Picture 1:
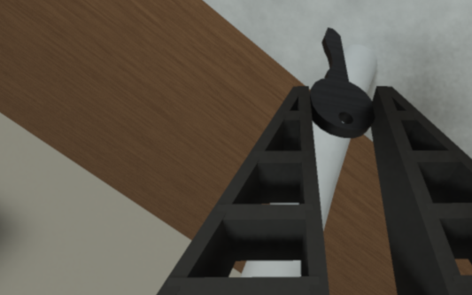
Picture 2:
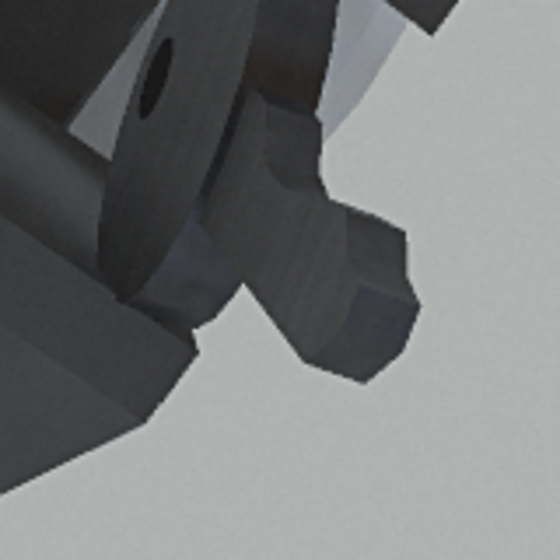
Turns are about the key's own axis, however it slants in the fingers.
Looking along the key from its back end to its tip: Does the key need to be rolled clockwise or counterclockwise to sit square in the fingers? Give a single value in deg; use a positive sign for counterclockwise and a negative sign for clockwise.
15.4
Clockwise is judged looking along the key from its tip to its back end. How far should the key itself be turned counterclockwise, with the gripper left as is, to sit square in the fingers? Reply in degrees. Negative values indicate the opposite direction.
-15.4
